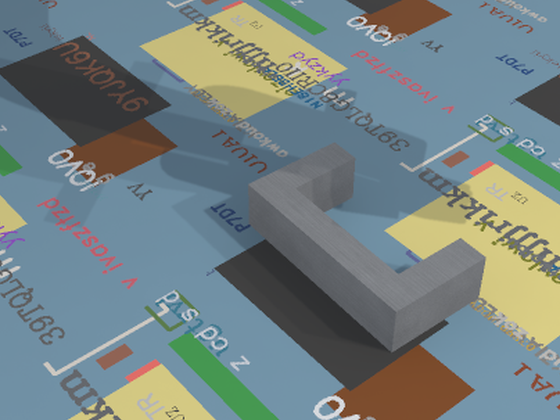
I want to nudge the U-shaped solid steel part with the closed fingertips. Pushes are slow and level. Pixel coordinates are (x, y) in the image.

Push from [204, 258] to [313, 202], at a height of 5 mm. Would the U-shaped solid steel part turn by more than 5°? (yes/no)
yes
